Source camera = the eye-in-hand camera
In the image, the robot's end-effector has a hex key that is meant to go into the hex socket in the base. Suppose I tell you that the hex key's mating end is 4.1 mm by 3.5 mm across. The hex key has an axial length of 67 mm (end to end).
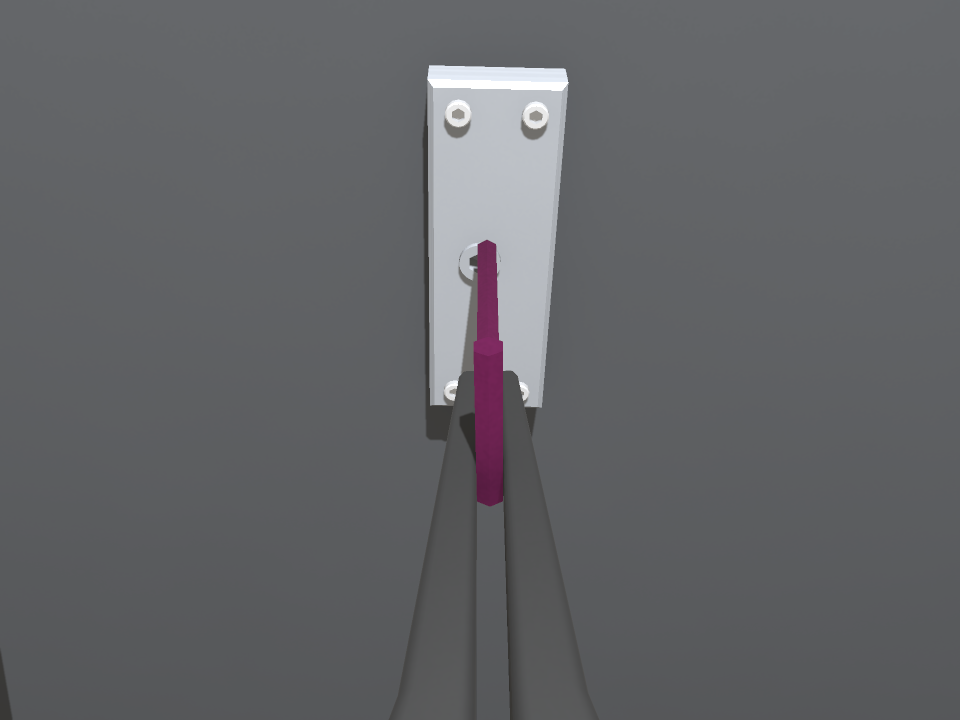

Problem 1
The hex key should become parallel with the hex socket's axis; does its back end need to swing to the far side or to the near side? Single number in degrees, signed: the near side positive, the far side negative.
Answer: -0.1

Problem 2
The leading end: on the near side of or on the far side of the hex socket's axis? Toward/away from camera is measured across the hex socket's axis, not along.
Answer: Near side

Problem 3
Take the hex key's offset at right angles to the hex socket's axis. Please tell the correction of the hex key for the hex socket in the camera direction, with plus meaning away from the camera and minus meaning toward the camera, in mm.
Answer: +4.6 mm

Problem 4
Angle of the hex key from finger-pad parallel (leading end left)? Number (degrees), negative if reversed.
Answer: -0.1
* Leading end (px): (486, 248)
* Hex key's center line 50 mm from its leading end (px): (488, 414)
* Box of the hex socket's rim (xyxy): [469, 253, 490, 273]
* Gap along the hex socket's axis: 2.1 mm
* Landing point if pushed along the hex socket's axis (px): (486, 243)
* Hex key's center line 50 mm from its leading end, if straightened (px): (489, 414)
